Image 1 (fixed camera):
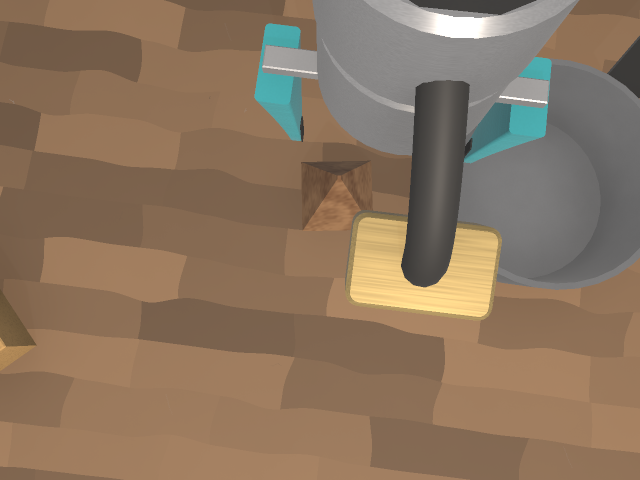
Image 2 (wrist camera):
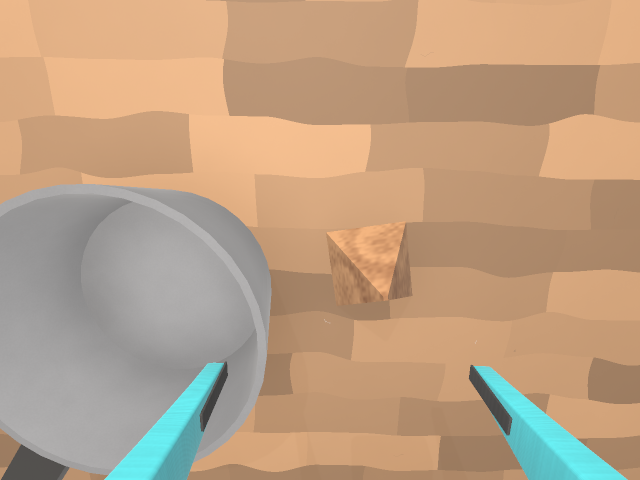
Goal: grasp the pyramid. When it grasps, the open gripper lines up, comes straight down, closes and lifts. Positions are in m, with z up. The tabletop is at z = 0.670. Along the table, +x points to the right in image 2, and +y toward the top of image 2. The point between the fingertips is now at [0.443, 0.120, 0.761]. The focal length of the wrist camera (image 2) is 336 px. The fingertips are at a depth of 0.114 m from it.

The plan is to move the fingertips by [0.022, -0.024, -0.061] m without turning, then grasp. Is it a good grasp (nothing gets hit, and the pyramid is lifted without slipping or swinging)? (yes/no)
no

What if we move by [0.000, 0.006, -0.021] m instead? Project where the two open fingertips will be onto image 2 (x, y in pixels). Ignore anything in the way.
[241, 324] and [448, 327]

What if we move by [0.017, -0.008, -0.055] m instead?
[292, 315] and [455, 317]

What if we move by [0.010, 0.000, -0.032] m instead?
[269, 323] and [459, 326]

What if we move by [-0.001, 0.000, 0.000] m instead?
[223, 368] and [465, 371]

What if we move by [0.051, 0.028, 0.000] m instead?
[380, 292] and [637, 295]

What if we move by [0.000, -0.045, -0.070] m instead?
[265, 364] and [409, 366]

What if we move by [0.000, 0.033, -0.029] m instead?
[242, 252] and [446, 254]
